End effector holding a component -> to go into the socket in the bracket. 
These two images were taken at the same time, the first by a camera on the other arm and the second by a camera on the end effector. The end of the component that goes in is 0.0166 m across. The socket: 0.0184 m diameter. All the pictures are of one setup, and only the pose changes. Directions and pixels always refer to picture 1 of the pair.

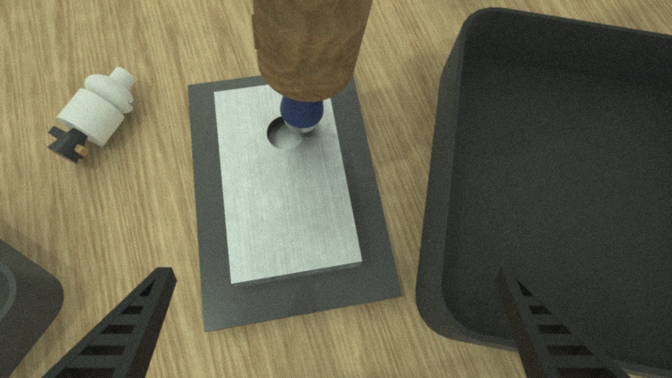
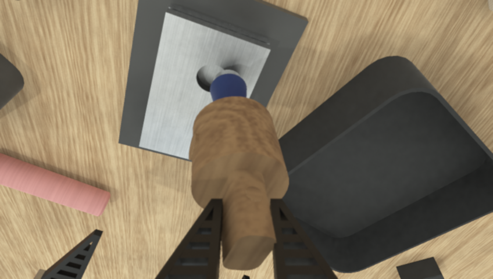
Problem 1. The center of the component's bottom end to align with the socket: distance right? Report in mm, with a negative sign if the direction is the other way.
-8.4

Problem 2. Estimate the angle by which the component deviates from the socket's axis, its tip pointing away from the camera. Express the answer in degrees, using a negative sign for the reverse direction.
-1
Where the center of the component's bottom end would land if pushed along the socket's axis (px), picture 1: (301, 123)

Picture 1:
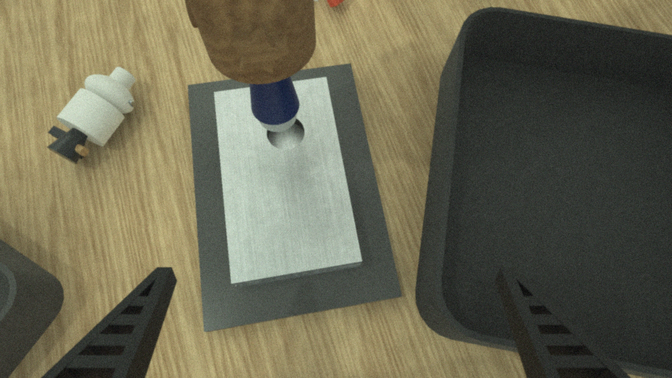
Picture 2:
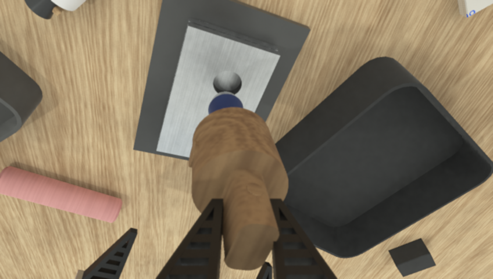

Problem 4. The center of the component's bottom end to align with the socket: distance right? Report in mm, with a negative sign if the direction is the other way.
+2.0

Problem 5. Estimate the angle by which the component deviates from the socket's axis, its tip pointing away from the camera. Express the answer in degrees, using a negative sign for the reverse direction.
-7
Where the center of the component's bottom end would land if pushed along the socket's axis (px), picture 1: (282, 137)

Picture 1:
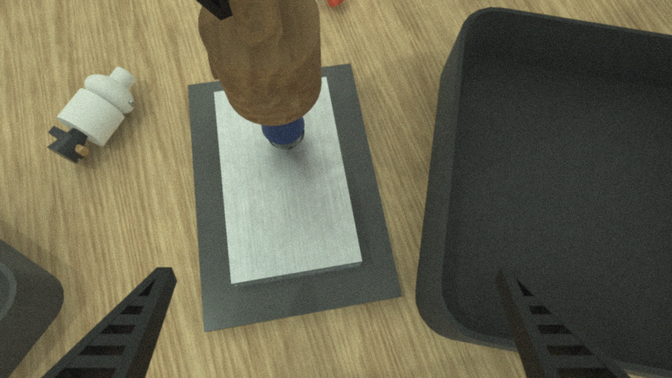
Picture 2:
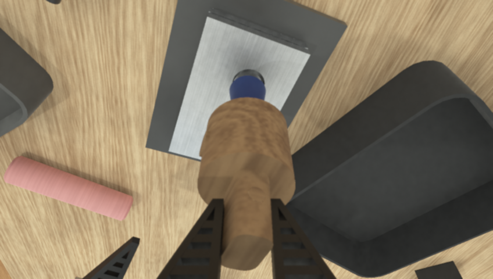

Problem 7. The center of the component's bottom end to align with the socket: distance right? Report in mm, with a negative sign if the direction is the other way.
+0.4

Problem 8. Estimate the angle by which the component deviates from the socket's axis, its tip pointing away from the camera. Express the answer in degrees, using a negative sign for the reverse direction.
0
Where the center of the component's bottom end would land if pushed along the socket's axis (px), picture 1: (284, 133)

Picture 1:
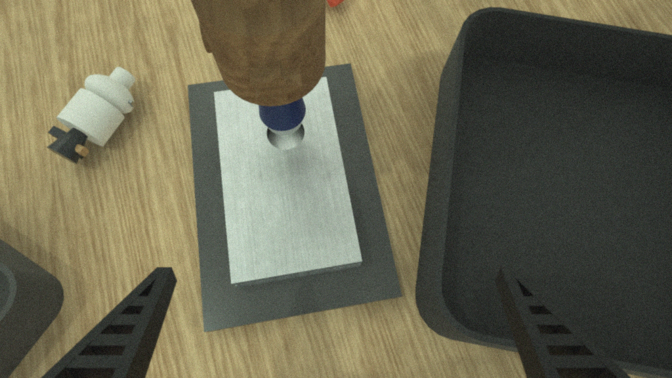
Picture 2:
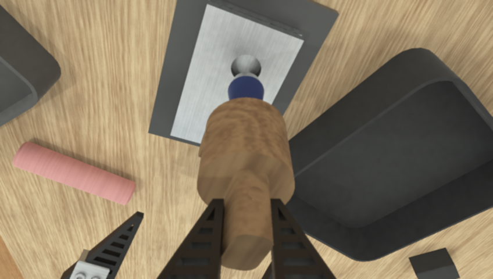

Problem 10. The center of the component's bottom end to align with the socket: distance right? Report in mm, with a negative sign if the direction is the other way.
-0.5

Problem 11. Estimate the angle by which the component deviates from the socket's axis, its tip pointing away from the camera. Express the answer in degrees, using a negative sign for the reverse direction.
0
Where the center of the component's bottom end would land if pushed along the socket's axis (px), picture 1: (287, 135)

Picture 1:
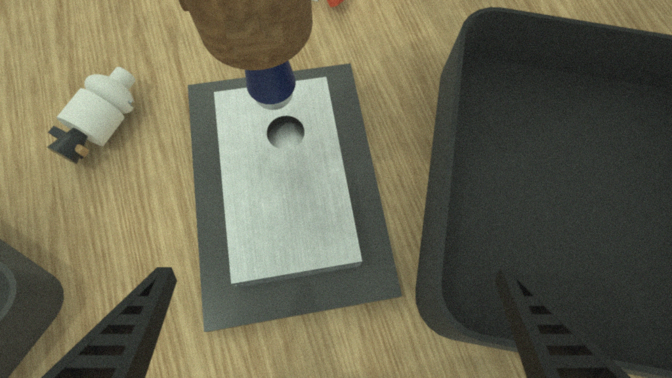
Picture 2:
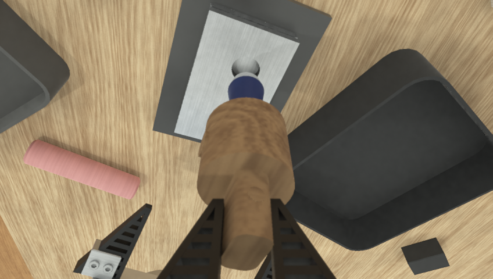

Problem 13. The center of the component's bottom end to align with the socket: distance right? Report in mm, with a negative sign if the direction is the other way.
+1.7

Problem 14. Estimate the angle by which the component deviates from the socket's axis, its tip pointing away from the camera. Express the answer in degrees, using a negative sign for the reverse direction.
0
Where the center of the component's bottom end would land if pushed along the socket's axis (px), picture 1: (280, 124)

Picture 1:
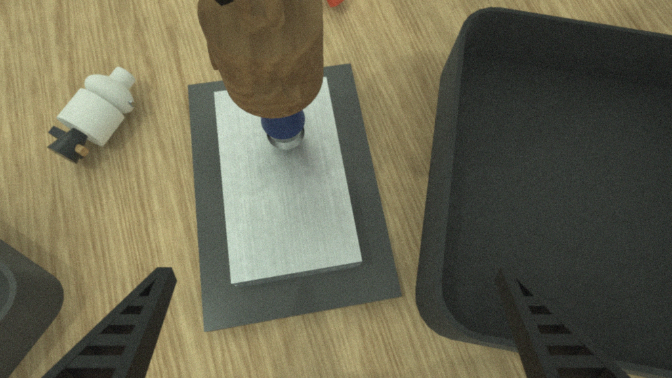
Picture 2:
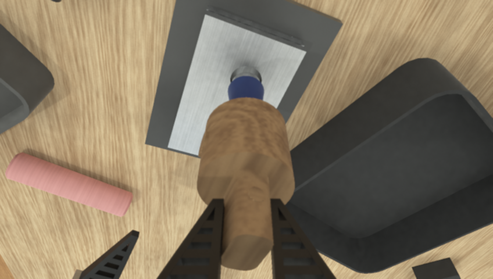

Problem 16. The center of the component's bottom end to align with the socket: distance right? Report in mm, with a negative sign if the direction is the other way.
0.0

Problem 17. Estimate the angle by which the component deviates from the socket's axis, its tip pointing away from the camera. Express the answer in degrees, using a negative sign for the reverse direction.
0
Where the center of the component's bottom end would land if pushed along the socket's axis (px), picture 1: (285, 132)
